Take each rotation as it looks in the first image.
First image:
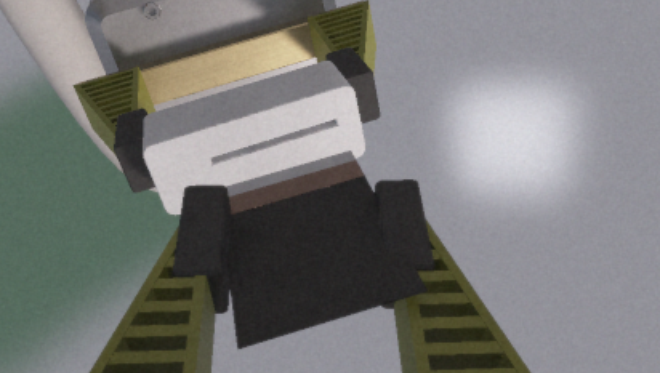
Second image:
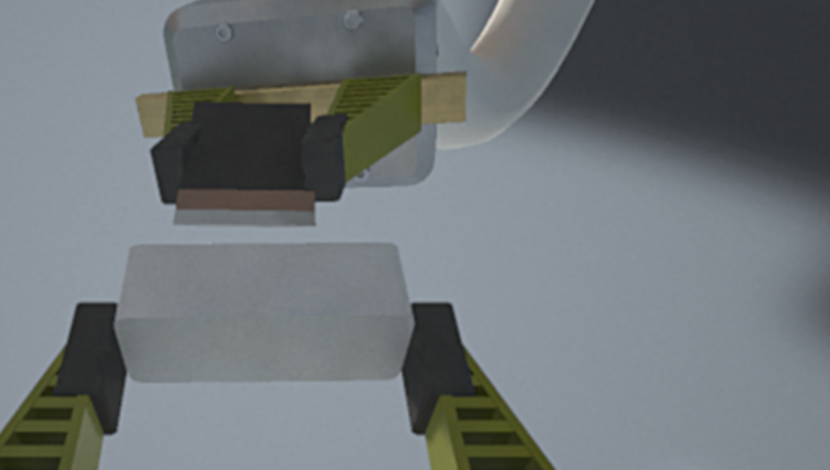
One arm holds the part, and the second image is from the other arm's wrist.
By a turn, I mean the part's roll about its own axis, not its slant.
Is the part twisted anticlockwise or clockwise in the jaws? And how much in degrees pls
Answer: 11 degrees anticlockwise
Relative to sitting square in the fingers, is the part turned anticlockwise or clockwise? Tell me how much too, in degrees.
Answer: 11 degrees anticlockwise
